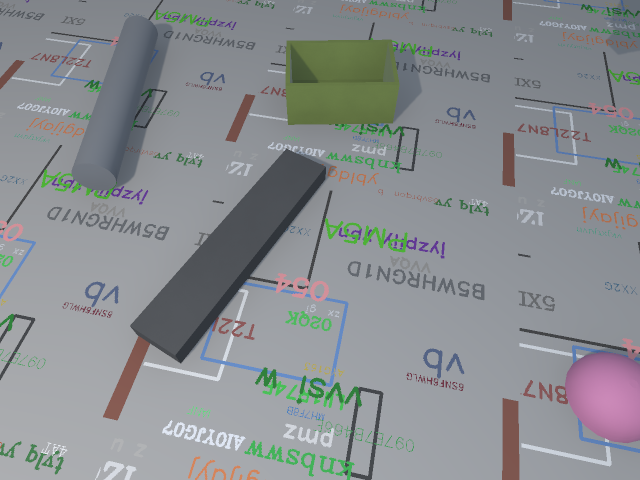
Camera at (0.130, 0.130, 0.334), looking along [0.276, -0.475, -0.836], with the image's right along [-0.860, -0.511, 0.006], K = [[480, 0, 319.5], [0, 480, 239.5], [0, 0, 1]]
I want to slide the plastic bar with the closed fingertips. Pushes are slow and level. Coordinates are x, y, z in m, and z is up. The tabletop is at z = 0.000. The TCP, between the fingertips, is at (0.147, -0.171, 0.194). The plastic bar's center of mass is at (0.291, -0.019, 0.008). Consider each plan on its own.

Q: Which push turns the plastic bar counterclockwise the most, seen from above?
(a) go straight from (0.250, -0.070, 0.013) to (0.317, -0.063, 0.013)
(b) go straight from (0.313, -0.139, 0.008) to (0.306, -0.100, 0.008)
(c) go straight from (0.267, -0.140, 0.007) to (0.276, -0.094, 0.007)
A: (a)

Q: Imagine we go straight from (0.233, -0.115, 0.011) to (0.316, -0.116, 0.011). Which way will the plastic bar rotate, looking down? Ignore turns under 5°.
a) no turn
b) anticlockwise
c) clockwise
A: b
